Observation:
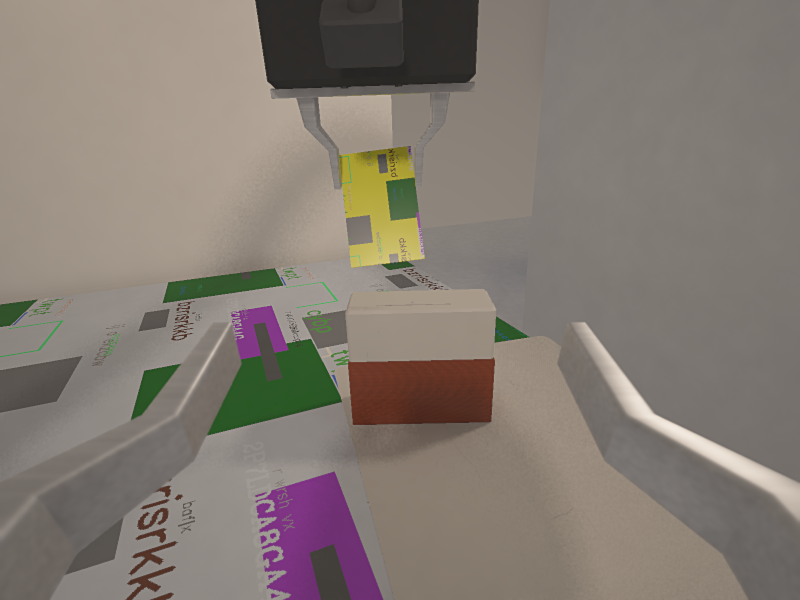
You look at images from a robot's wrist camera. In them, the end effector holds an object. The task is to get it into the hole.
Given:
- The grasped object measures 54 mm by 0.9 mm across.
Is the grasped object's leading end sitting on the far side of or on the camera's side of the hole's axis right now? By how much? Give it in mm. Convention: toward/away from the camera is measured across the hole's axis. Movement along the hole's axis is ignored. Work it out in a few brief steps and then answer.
Tip at (387, 263), hole at (412, 304)
Gap along the axis ≈ 30.2 mm
Pushed straight in, it lands at (389, 301)
Its miss has a component of 3.1 px away from the camera
Scale that way ≈ 0.49 px/mm
Offset = 3.1 / 0.49 = 6.3 mm
Final answer: far side, 6.3 mm

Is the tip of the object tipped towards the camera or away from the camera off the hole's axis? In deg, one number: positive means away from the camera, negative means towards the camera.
-27
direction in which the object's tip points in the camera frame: [0.12, 0.99, -0.09]
